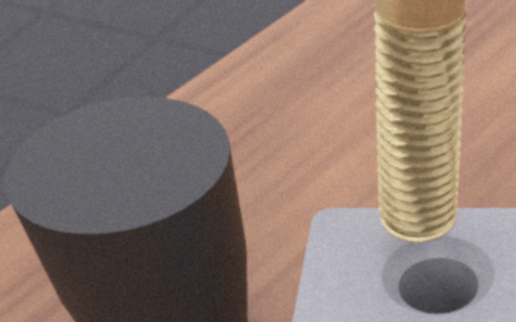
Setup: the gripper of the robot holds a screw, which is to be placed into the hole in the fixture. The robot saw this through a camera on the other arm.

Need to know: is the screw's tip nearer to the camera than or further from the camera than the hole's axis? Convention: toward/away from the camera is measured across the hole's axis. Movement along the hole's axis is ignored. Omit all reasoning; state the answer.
Further
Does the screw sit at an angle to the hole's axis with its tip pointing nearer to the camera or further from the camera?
Further
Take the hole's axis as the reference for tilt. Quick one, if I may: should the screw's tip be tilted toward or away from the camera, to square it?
Toward
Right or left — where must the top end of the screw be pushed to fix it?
It must be pushed to the left.
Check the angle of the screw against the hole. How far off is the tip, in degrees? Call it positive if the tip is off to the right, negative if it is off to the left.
-3°
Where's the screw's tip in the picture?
[417, 217]
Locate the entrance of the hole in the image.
[438, 273]
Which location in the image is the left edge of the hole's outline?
[397, 275]
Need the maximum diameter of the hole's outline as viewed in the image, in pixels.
81 px
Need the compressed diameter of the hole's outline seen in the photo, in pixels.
56 px
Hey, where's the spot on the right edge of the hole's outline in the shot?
[478, 271]
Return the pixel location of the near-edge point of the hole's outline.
[439, 302]
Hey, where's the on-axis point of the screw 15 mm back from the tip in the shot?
[418, 121]
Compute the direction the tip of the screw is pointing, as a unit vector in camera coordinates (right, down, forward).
[-0.03, 0.66, 0.75]
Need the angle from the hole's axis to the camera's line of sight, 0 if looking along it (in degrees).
46°
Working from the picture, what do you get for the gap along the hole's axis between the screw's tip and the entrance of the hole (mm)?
4.0 mm
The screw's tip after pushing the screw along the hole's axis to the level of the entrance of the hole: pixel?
[419, 241]
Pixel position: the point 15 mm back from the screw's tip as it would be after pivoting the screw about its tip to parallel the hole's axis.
[411, 119]
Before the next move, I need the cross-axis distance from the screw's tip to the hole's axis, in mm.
6.7 mm
